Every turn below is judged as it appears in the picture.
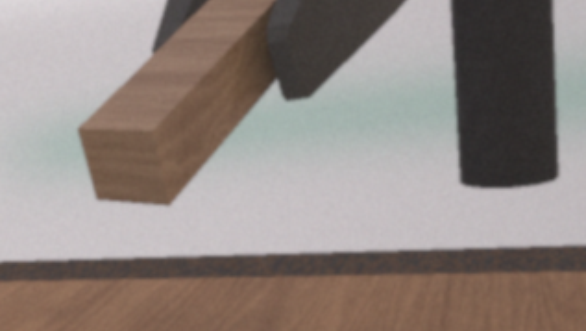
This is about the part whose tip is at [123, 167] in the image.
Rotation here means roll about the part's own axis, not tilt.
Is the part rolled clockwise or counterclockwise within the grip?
Clockwise
